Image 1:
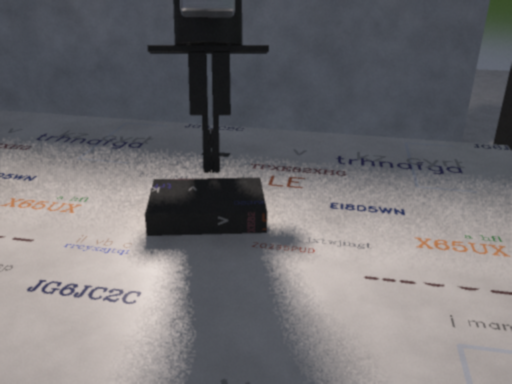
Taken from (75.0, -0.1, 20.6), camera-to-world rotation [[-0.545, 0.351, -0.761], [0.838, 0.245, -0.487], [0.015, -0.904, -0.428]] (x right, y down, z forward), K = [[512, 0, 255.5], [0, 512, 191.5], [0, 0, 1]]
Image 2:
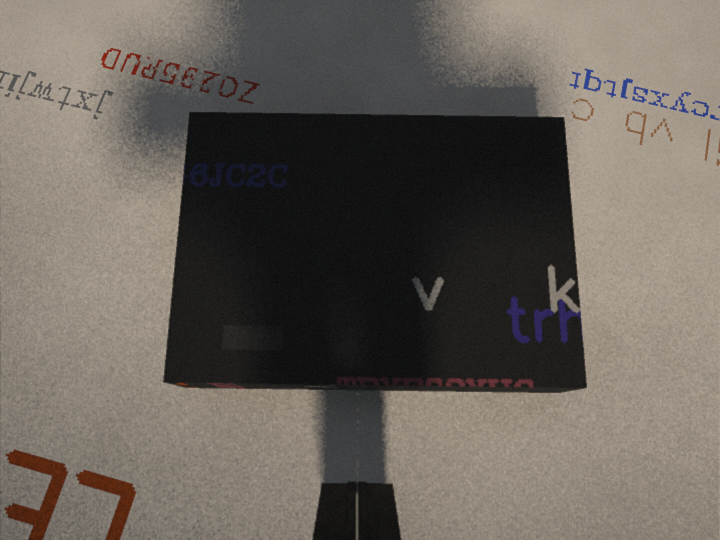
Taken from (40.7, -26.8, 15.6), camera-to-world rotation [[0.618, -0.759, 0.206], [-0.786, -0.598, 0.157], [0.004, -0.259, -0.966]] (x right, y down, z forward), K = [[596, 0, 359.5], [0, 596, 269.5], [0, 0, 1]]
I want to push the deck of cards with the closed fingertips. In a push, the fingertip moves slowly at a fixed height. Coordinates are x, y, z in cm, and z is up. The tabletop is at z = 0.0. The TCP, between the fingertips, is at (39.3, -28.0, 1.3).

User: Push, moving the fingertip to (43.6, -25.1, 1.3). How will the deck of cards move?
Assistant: It slides along with almost no turn.

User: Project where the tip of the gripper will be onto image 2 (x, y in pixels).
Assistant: (374, 289)

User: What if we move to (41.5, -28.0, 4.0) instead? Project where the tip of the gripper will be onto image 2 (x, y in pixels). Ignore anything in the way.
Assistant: (429, 436)

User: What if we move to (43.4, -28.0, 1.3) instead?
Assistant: (463, 370)
